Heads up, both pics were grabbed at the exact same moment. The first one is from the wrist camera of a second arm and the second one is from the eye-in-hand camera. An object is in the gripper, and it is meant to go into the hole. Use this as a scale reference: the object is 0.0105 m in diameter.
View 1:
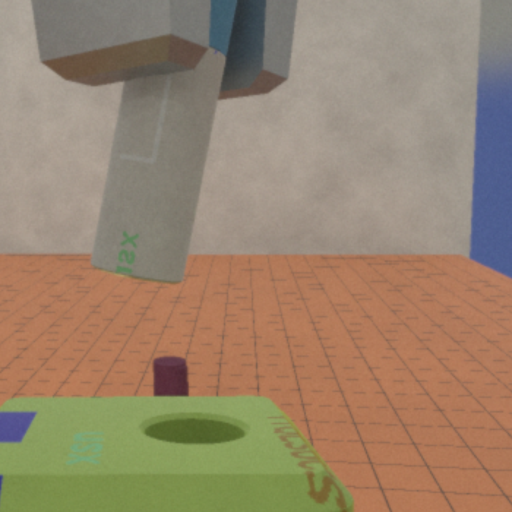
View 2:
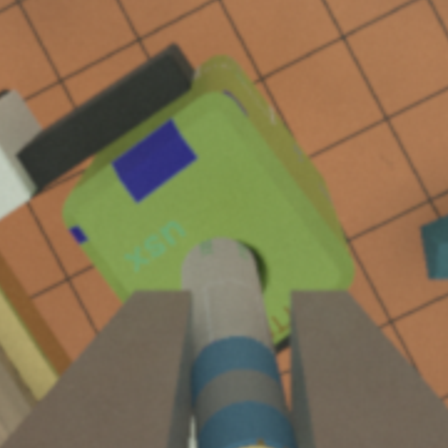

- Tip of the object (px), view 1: (135, 275)
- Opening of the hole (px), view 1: (194, 427)
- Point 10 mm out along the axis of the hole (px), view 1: (193, 335)
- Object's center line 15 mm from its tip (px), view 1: (161, 142)
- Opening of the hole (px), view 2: (233, 277)
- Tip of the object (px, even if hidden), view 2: (218, 271)
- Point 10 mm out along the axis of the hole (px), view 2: (232, 299)
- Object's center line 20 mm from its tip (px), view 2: (231, 352)
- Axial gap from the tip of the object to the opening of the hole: 16.5 mm
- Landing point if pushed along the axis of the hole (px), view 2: (220, 237)
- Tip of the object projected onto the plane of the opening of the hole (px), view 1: (137, 421)
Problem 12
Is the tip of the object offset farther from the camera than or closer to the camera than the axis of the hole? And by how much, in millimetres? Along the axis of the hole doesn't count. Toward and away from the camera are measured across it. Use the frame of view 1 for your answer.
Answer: 1.9 mm farther
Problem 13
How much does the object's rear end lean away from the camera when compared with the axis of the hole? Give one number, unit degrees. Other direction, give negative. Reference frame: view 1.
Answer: -1
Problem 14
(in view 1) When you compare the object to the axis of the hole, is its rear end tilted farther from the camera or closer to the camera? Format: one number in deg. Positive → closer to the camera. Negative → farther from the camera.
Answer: 1
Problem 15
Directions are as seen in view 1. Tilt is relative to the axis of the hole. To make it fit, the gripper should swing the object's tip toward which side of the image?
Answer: Right
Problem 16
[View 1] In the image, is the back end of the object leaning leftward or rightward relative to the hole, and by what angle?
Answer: Rightward, 11°
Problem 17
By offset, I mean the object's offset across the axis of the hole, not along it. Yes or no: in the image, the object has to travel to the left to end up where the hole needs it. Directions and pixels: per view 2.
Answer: No
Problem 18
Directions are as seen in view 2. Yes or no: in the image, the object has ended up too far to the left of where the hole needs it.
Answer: Yes
